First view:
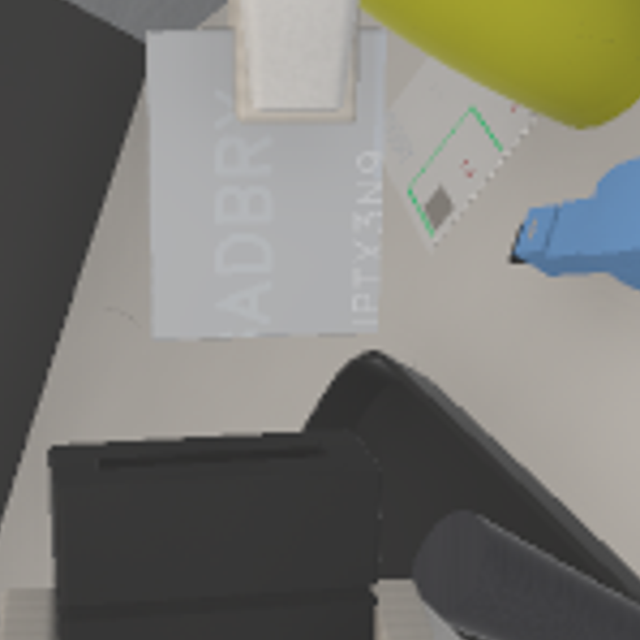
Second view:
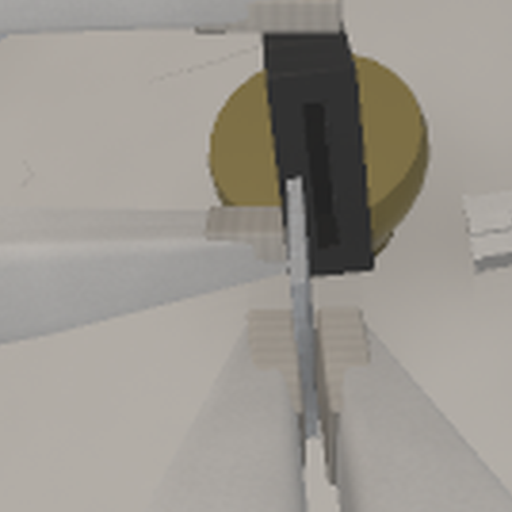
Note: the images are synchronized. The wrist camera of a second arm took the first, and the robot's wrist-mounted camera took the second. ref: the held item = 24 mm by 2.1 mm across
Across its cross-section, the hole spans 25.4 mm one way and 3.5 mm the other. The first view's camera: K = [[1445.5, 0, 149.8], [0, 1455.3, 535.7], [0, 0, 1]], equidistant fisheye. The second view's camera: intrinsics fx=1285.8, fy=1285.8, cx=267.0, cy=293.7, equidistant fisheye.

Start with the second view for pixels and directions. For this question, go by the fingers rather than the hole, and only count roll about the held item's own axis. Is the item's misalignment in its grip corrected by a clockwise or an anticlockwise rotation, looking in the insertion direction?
Clockwise
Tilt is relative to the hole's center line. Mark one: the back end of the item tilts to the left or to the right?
left
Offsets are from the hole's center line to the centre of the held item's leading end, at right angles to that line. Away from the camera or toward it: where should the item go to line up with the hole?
Toward it
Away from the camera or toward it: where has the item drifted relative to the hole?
Away from it
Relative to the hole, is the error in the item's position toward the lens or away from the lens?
Away from the lens
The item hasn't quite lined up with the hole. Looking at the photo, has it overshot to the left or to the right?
It has overshot to the left.
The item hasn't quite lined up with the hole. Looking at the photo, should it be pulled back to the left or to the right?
It should be pulled back to the right.
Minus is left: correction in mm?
4.8 mm
